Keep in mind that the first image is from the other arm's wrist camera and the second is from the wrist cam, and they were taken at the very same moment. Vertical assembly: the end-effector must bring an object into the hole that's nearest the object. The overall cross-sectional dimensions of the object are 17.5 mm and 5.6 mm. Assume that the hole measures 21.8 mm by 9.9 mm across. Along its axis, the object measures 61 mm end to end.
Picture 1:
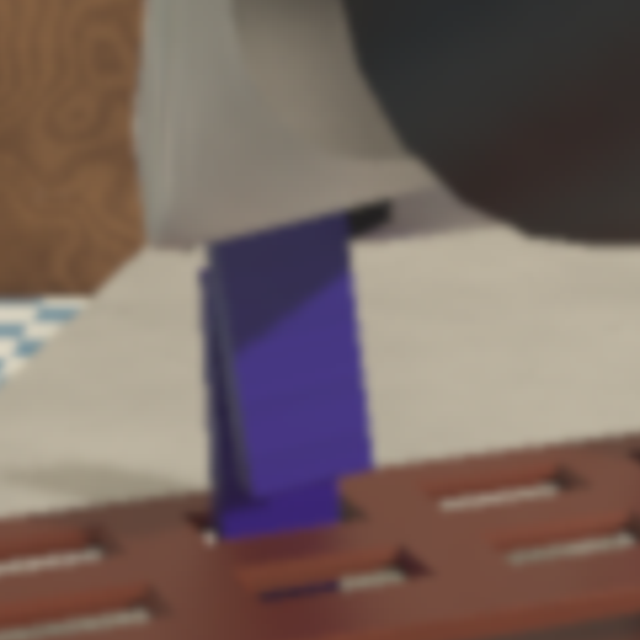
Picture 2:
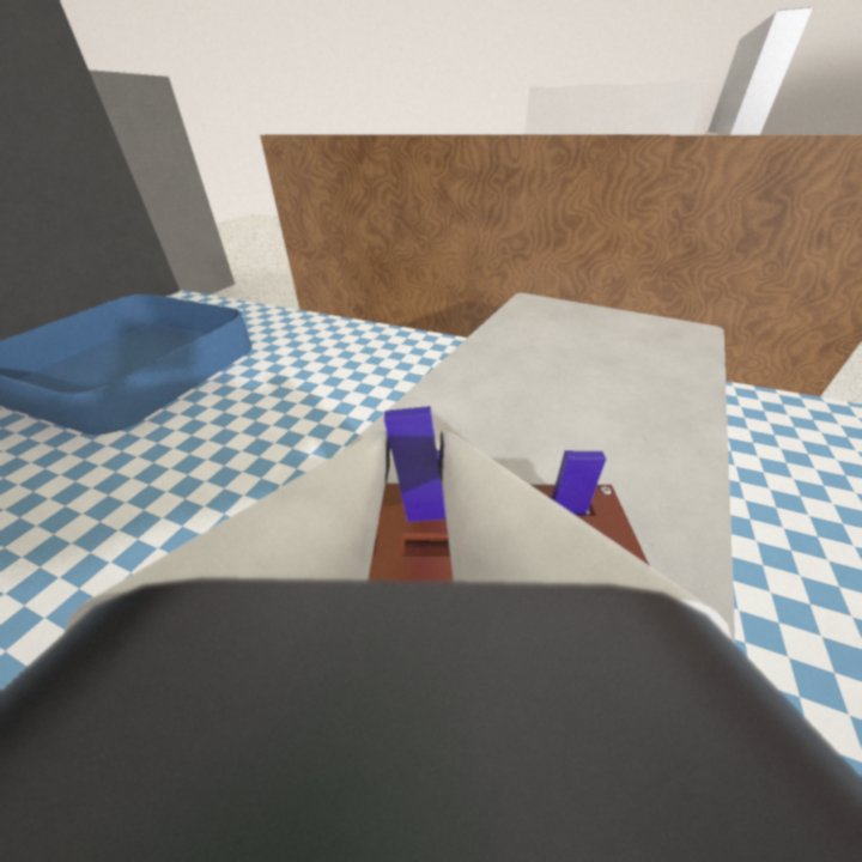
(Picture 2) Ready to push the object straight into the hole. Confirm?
Not yet. Tilt the object's top 5.8° right, pivoting on its bottom. Shift the object 8.5 mm toward the camera. Then guide it straight in.
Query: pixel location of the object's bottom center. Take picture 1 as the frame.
(308, 479)
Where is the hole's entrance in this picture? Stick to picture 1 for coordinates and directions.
(333, 572)
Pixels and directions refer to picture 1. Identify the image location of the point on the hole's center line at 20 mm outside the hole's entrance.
(329, 427)
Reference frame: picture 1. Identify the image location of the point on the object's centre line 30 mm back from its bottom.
(279, 259)
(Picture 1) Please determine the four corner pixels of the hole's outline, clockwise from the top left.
(243, 571), (395, 548), (422, 572), (267, 596)
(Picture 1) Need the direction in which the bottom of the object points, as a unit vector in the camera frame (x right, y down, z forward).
[0.09, 0.87, 0.48]
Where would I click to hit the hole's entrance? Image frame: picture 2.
(427, 544)
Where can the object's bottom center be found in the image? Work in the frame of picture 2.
(426, 516)
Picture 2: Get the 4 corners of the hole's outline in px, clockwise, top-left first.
(404, 535), (450, 536), (450, 554), (403, 553)
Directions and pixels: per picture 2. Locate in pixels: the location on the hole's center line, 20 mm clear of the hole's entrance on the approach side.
(426, 517)
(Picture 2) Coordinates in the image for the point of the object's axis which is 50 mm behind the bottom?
(411, 434)
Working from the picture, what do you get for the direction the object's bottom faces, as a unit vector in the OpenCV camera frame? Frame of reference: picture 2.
[0.11, 0.77, 0.63]
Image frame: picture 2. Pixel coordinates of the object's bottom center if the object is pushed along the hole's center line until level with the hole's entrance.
(427, 529)
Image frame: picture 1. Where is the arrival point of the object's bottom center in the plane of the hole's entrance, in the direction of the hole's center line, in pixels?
(310, 551)
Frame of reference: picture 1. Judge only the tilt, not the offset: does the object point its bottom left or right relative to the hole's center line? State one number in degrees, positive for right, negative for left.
5.3
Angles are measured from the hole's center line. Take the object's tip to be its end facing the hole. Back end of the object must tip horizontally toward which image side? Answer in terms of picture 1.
Right
